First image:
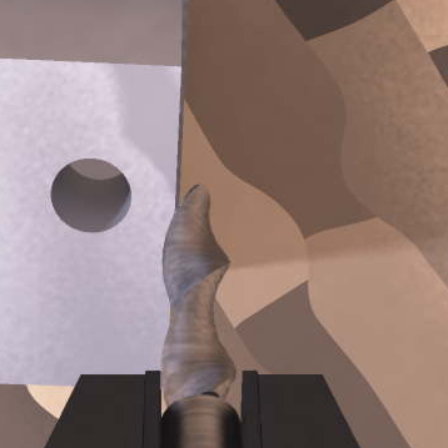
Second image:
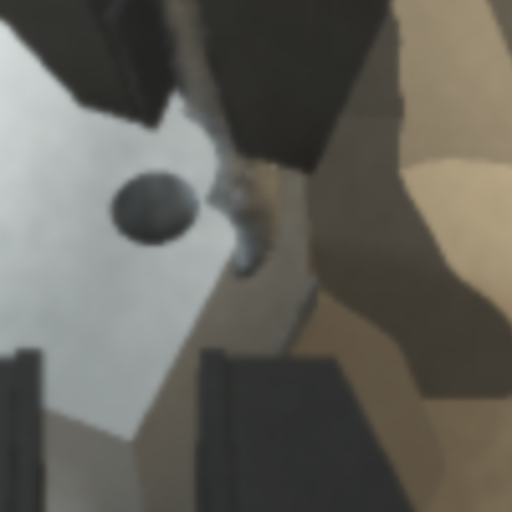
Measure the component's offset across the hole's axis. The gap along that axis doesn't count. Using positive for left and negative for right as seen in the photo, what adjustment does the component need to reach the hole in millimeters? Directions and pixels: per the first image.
+14.3 mm
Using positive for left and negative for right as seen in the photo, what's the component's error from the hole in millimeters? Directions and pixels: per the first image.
-14.3 mm
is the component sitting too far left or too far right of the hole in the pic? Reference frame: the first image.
too far right
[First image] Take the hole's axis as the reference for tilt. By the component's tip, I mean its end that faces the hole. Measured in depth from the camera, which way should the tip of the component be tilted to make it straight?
Away from the camera
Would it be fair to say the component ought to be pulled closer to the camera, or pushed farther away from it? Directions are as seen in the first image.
pulled
